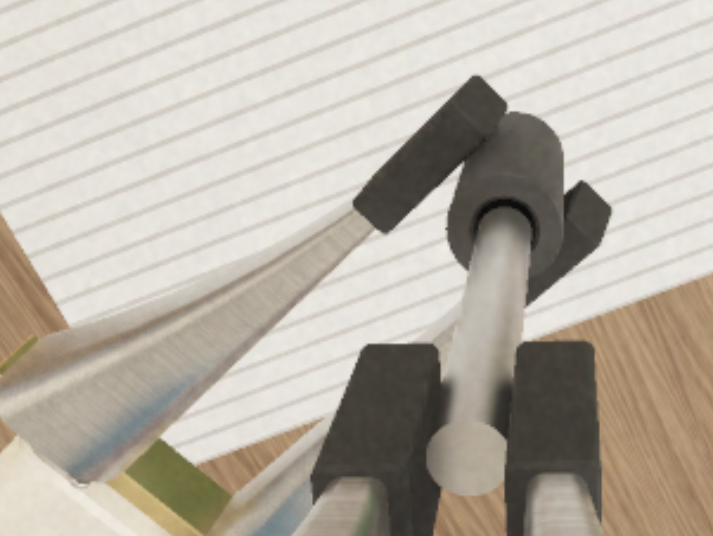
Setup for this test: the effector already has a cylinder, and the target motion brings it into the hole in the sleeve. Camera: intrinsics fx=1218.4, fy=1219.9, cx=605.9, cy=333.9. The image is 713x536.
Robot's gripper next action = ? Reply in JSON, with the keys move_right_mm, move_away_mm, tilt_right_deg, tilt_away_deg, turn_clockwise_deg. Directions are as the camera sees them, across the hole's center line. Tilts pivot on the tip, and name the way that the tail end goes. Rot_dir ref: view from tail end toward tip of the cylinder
{"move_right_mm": -0.1, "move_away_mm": 0.0, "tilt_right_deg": 0, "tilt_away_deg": 0, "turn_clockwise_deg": 0}
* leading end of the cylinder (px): (504, 233)
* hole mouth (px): (504, 230)
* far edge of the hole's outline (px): (500, 259)
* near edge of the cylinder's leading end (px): (508, 207)
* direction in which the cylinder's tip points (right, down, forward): [-0.03, -0.37, 0.93]
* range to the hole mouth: 19.3 cm
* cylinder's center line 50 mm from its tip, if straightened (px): (485, 357)
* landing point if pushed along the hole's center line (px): (505, 230)
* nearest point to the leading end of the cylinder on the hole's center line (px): (504, 233)
